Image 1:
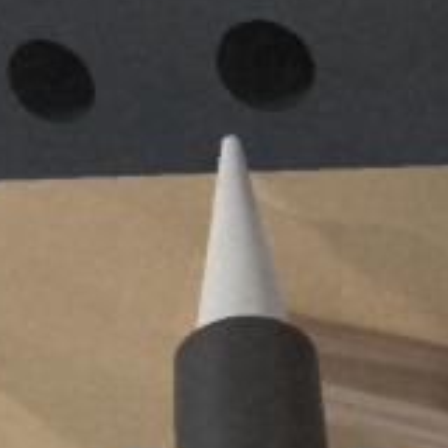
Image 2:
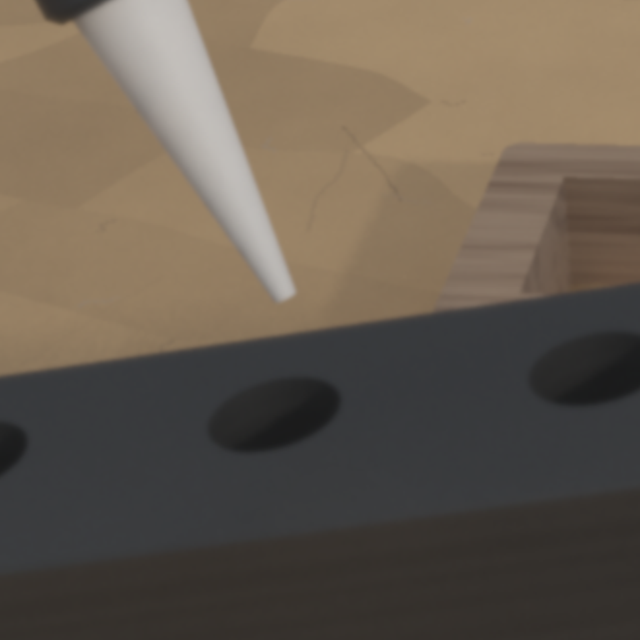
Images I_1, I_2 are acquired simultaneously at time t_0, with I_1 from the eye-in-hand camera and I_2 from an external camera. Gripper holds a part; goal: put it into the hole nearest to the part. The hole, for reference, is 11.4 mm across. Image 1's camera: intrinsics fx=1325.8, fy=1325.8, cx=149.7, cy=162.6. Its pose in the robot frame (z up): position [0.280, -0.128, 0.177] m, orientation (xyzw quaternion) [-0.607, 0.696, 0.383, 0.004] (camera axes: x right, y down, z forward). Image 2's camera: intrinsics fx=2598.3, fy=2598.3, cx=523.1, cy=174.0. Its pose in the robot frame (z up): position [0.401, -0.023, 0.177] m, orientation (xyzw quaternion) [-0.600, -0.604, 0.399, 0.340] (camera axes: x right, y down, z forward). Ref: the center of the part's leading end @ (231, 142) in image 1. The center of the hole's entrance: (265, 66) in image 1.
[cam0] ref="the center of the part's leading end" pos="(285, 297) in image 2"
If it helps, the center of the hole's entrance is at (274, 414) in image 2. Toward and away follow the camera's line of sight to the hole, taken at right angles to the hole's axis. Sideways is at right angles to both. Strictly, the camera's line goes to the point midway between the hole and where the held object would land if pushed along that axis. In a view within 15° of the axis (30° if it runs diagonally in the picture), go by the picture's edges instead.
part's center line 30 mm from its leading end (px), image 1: (245, 368)
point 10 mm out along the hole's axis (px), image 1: (236, 112)
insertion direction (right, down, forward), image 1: [0.36, -0.53, 0.77]
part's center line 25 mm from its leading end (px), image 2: (142, 30)
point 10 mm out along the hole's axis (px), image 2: (245, 310)
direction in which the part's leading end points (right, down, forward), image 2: [0.45, 0.88, 0.13]
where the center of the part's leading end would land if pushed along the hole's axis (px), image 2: (308, 381)
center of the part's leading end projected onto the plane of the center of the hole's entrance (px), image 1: (254, 104)
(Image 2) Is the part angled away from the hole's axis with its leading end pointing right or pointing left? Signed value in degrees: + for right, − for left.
+13
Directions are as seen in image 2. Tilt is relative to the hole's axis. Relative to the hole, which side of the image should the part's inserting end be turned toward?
Left
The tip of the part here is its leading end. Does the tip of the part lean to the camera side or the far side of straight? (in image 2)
It leans to the camera side, by 20°.
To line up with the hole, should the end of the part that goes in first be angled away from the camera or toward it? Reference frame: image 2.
away
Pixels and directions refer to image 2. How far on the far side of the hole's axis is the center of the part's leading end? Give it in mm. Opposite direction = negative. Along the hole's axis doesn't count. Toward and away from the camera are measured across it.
+3.8
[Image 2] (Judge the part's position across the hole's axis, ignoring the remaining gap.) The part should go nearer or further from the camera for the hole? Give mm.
Nearer, 3.8 mm.
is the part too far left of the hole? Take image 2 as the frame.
no
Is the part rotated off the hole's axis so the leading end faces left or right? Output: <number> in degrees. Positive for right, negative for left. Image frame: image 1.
-23
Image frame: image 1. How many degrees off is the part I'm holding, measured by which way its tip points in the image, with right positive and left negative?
-23°
